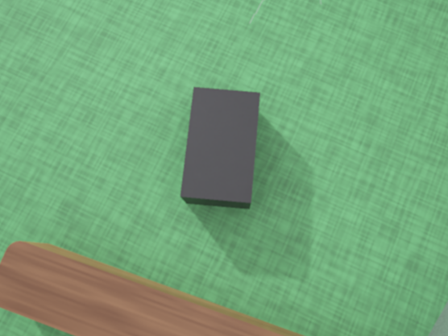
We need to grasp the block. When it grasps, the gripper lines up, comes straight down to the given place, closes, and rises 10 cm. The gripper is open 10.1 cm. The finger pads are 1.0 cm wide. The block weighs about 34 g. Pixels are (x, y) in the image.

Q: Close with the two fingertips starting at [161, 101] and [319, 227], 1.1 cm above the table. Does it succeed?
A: Yes
